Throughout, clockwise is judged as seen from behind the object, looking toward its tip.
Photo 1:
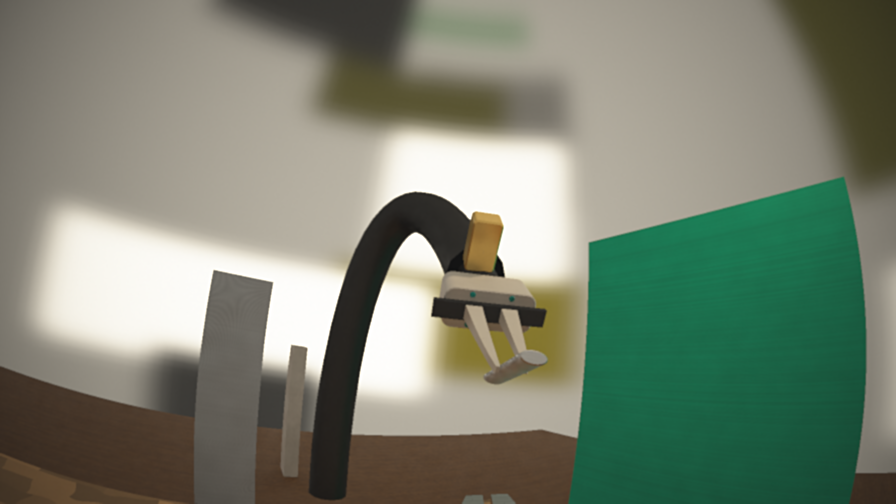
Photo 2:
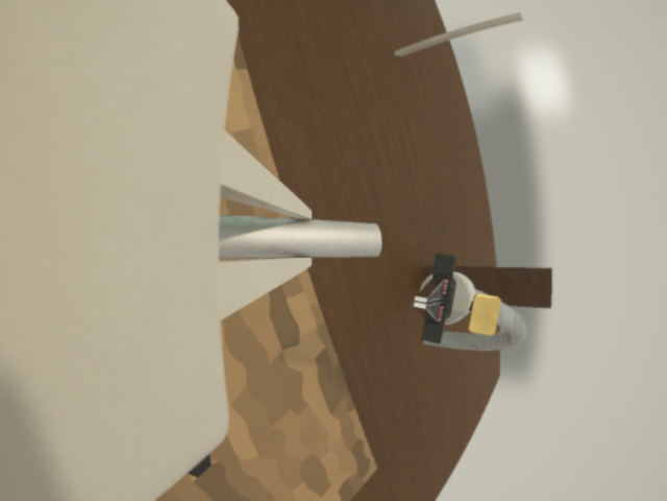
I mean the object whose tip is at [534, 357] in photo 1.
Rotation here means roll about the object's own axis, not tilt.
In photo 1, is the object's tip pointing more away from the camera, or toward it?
Toward
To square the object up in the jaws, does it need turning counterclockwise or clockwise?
Clockwise
